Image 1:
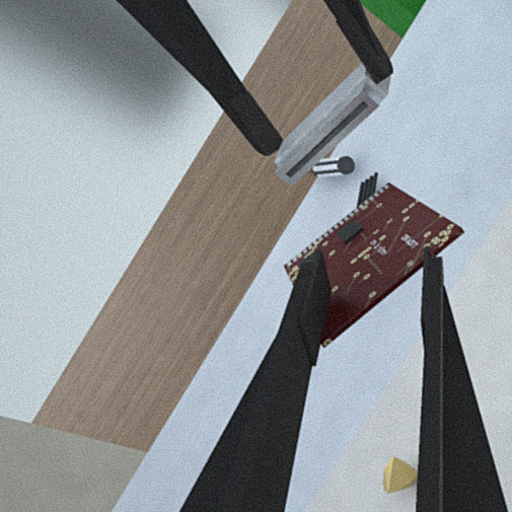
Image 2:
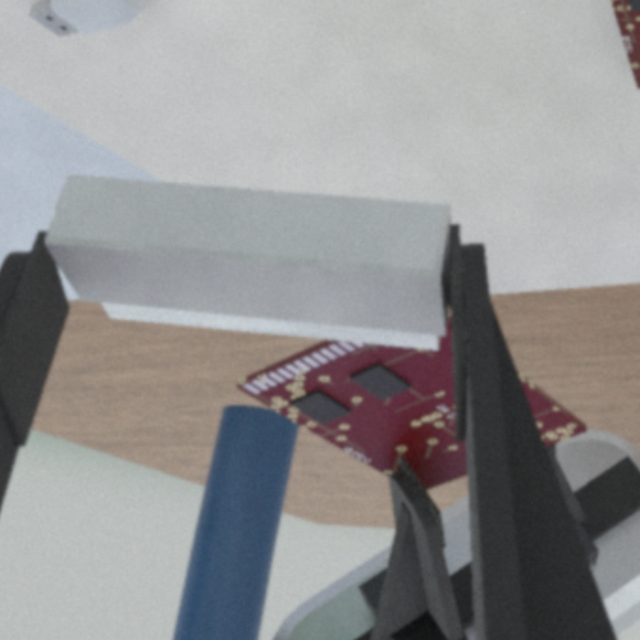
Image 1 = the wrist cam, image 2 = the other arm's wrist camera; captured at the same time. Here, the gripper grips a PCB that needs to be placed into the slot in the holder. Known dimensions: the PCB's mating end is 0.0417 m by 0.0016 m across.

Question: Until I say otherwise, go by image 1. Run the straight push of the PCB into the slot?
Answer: No. Tilt the PCB's rear end 14° to the left and 29° away from the viewer, pivoting on its leading end. Twist it 14° anticlockwise, as seen from its rear end. Shift the PCB 11 mm to the left and 6 mm toward the viewer. Then guide it straight in.
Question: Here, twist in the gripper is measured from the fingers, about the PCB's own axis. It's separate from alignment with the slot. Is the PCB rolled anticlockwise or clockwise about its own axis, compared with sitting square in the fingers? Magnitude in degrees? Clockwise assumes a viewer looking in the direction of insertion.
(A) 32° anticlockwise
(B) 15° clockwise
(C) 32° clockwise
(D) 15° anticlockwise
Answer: A
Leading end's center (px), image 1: (338, 224)
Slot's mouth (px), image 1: (325, 141)
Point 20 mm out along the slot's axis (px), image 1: (315, 173)
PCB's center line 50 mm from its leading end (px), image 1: (384, 275)
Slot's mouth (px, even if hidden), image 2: (276, 309)
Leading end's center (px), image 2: (324, 343)
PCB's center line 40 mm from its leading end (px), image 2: (450, 428)
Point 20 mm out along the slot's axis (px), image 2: (297, 368)
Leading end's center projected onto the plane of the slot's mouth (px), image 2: (293, 237)
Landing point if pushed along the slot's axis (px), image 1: (352, 162)
